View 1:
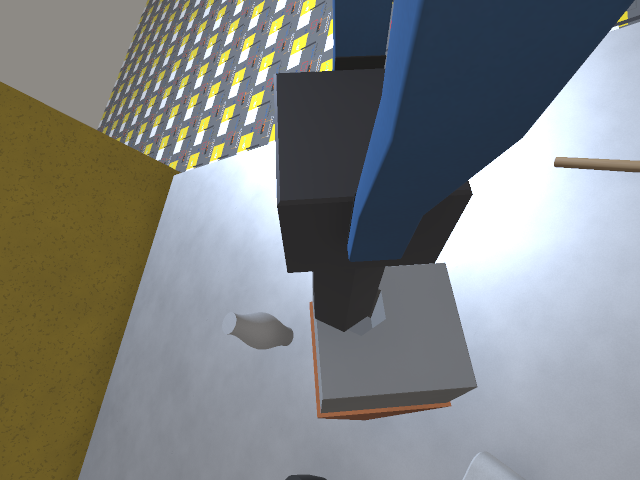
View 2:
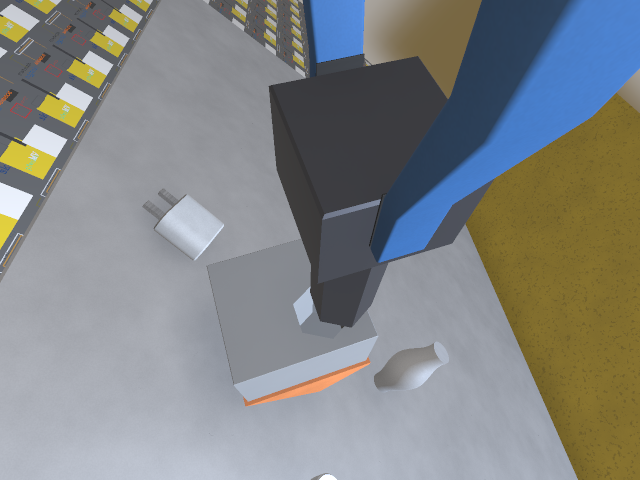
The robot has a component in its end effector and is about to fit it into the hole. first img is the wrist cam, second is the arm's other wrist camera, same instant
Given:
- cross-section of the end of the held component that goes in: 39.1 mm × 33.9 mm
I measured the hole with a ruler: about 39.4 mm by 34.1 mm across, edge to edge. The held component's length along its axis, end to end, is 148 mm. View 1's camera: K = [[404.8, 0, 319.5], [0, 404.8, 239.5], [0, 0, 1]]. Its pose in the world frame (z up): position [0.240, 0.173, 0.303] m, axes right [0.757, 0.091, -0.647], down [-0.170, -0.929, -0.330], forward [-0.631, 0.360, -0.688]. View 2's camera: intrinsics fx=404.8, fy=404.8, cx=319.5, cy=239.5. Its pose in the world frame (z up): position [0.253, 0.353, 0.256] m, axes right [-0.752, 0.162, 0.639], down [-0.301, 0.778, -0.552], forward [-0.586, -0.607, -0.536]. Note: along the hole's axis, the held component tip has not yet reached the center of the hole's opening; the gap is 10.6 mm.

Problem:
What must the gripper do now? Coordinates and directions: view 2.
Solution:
Move the component 10.2 mm to the left and 5.2 mm nearer to the camera. Then slide it straight in.
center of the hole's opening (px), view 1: (357, 306)
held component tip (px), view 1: (340, 301)
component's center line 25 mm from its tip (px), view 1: (342, 285)
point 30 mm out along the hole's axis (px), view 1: (362, 288)
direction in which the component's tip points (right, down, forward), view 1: [0.00, 0.50, 0.87]
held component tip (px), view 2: (340, 298)
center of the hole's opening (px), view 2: (322, 310)
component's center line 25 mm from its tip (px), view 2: (343, 282)
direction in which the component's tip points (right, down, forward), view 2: [-0.03, 0.49, 0.87]
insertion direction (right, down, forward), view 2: [-0.02, 0.50, 0.87]
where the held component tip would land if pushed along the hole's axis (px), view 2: (339, 304)
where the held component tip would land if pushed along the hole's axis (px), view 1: (339, 307)
